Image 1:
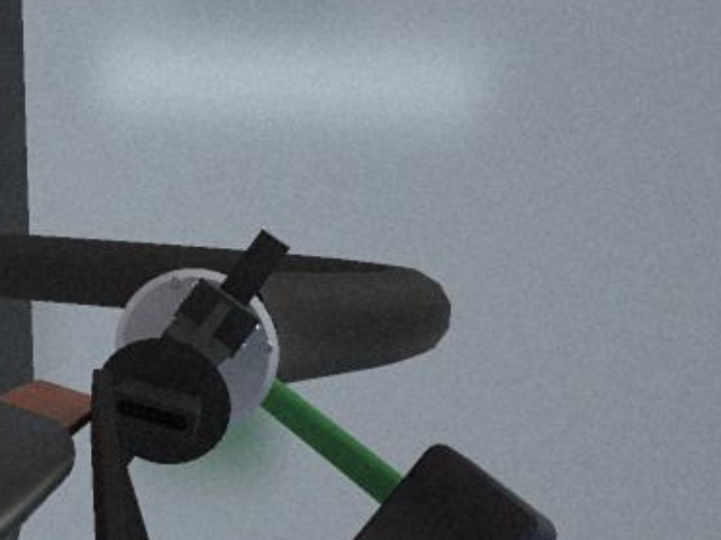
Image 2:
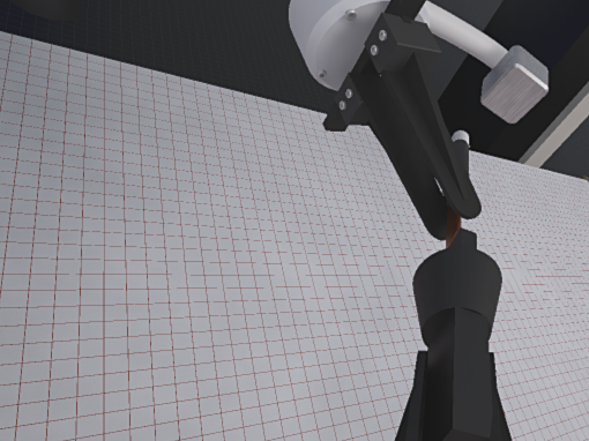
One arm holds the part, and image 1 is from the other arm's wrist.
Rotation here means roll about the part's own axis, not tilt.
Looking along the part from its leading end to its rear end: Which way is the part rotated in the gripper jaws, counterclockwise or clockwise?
Counterclockwise
